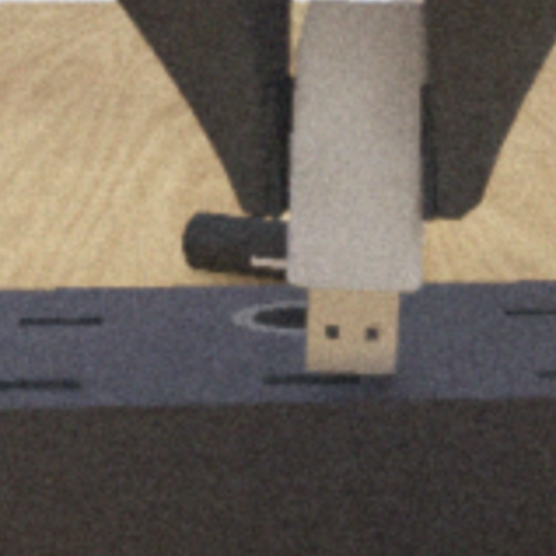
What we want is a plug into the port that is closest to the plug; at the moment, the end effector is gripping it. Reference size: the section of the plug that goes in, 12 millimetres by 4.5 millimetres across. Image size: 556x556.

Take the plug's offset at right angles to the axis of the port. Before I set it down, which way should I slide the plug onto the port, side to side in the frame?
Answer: Left
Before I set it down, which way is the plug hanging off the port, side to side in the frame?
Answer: Right
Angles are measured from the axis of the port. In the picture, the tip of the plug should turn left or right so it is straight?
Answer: right
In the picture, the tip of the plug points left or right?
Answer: left
